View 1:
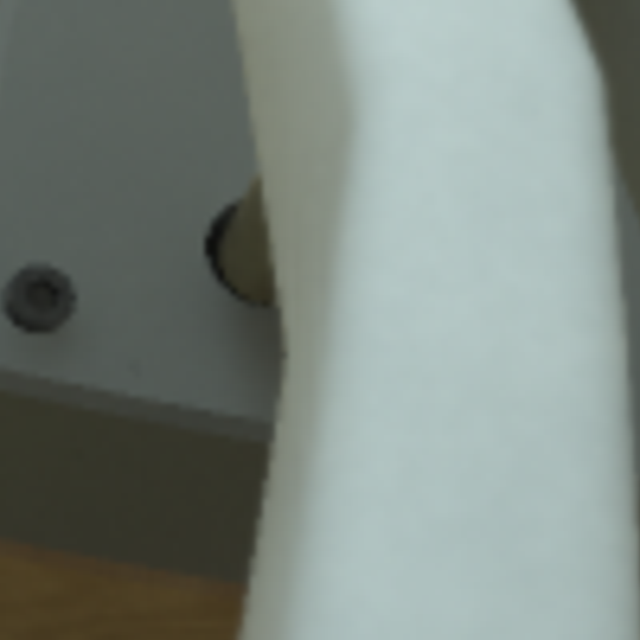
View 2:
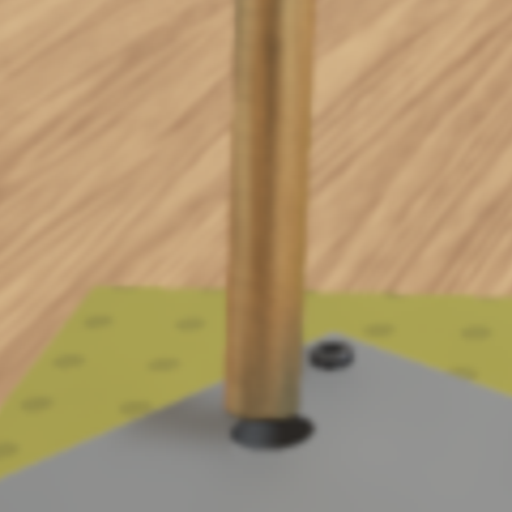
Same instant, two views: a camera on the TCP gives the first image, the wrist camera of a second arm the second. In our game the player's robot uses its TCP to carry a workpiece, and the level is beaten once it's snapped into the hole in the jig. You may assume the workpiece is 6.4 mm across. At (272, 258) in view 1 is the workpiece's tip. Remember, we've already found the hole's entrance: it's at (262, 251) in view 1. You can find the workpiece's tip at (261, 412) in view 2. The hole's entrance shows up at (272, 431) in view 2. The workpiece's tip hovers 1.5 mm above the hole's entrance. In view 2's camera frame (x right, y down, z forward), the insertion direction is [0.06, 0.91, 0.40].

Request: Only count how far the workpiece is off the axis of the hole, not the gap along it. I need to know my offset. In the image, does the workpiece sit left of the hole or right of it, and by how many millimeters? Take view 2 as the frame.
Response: Left of it, 0.8 mm

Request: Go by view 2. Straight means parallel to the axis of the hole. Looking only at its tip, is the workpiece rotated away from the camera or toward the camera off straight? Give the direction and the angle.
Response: Toward the camera, 7°

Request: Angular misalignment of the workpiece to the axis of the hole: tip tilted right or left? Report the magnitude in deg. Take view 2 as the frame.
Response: Left, 6 degrees

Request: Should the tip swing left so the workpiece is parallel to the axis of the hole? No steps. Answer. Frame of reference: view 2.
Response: No

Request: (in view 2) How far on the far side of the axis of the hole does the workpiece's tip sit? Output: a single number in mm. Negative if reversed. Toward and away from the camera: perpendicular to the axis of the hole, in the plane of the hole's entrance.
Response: 0.7

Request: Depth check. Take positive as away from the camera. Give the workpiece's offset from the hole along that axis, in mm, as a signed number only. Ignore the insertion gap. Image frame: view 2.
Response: +0.7

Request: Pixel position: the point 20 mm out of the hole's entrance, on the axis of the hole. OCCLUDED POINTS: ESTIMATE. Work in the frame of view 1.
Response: (399, 118)

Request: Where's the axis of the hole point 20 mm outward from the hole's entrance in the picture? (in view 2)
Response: (254, 204)

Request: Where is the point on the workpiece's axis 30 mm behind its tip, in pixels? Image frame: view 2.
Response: (273, 51)

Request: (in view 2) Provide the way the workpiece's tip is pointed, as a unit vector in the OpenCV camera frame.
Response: [-0.04, 0.96, 0.28]

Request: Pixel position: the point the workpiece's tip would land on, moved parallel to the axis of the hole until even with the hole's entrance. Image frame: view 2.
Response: (263, 428)

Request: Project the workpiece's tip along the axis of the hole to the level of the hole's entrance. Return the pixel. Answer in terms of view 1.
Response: (263, 266)

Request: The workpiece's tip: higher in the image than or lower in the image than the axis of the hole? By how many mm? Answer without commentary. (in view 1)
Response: Lower, 1.0 mm

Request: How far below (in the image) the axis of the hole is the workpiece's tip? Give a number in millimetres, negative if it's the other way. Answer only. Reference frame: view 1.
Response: 1.0
